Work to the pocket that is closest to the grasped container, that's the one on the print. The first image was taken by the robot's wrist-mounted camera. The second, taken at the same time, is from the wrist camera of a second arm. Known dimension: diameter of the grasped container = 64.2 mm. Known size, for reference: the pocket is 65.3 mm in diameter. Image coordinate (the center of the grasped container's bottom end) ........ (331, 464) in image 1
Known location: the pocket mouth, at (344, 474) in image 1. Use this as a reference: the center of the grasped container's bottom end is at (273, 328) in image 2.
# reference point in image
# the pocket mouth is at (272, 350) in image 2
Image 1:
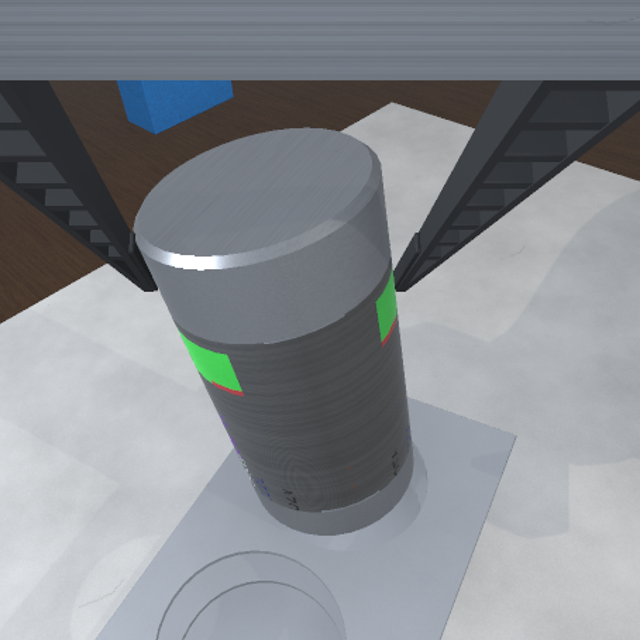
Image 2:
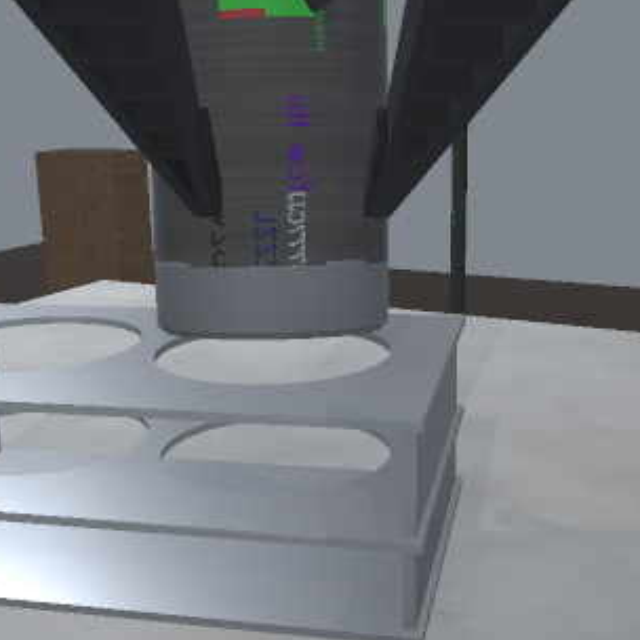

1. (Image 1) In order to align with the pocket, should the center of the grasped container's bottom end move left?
no
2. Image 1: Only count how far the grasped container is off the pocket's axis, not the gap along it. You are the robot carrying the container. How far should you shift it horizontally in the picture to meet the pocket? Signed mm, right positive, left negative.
+5.0 mm
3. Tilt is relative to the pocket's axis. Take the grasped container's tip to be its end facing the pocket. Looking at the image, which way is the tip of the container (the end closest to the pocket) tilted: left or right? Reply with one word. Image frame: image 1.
right
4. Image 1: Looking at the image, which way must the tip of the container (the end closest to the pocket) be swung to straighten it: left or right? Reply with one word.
left
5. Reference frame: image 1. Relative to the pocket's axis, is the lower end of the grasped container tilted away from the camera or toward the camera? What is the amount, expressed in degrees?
toward, 2.8°
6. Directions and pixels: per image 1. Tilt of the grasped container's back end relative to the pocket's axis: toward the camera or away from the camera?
away
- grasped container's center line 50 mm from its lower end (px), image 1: (307, 380)
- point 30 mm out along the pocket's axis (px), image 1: (344, 431)
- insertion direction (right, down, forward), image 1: [0.10, 0.65, 0.75]
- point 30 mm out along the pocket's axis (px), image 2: (268, 242)
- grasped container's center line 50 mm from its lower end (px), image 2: (269, 146)
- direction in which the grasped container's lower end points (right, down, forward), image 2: [0.02, 0.99, 0.14]
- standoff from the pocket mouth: 4.9 mm
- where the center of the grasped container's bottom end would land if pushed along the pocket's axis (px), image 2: (273, 345)
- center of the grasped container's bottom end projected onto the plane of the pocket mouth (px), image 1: (332, 471)
